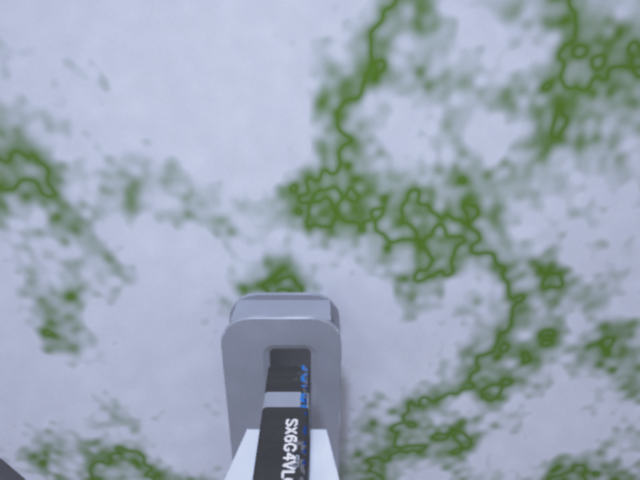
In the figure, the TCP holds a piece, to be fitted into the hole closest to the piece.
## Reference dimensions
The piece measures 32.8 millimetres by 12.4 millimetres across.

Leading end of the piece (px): (290, 406)
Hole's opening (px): (291, 392)
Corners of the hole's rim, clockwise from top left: (268, 350), (310, 350), (311, 431), (273, 431)
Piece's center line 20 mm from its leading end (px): (286, 463)
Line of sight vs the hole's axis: 41°
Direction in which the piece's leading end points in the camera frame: [0.00, -0.44, 0.90]
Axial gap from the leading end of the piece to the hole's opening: 11.7 mm
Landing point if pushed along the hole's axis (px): (292, 381)
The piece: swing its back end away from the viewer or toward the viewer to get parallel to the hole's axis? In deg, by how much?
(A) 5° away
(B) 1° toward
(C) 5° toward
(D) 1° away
C
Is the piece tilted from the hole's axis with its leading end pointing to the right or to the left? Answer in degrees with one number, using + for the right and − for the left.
-1
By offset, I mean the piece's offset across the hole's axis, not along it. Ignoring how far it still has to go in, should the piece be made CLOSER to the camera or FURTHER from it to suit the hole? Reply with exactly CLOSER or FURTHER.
FURTHER
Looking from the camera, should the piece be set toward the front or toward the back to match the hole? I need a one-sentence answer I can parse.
It should be set toward the back.
